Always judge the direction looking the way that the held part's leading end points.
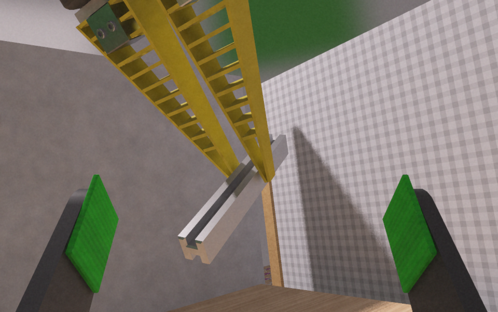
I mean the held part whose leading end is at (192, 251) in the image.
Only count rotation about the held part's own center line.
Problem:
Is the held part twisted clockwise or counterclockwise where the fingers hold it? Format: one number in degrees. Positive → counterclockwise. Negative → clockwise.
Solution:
+19
